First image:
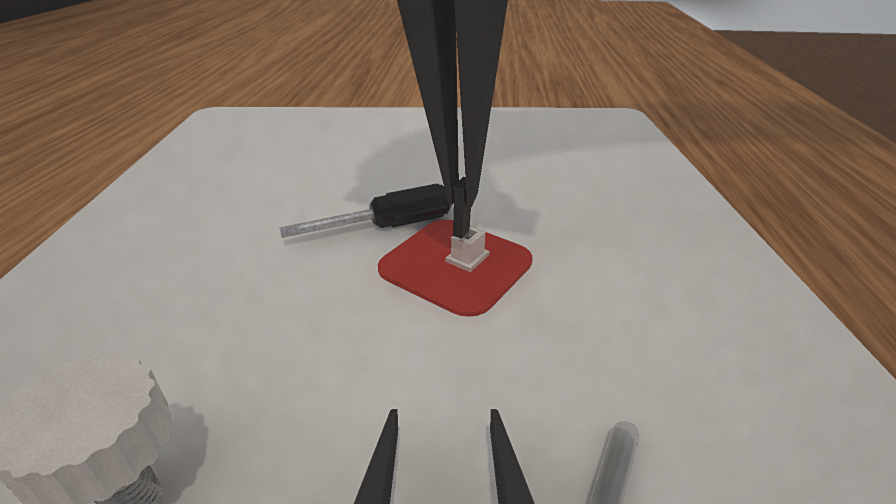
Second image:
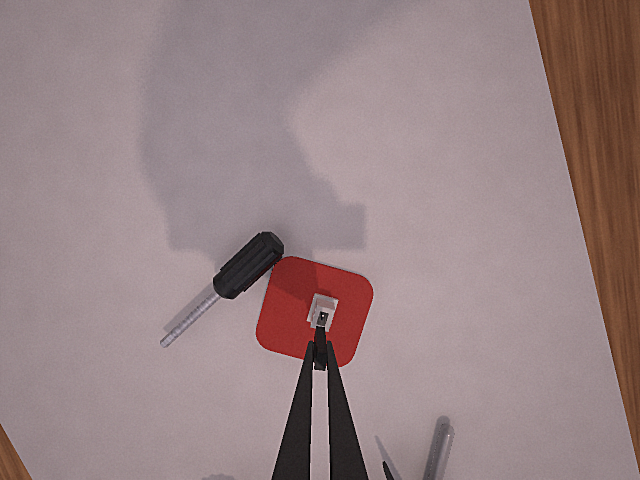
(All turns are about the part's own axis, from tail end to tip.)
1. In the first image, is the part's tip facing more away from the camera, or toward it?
Away
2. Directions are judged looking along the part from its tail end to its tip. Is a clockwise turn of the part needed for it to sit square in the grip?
No
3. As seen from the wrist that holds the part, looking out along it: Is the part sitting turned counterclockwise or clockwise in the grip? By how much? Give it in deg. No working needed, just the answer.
Clockwise, 10°
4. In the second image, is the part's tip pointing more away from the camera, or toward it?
Away
